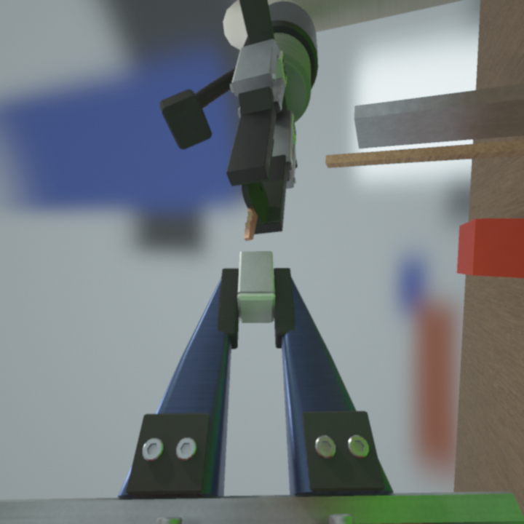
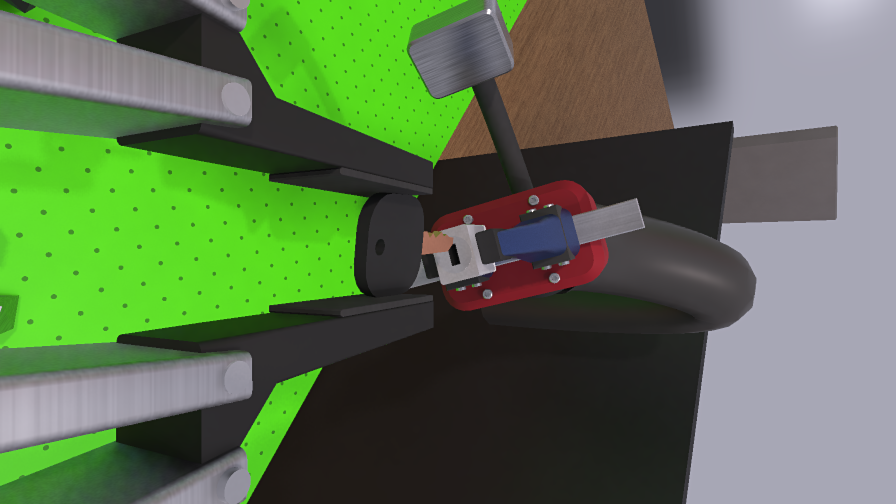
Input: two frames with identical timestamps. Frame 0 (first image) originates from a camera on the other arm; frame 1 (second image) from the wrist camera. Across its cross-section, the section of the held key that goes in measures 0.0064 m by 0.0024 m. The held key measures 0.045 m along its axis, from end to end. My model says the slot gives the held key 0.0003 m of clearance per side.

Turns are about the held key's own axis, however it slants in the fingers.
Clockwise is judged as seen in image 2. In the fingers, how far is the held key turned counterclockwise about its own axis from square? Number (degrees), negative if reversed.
-8
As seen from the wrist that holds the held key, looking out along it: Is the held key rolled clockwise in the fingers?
yes
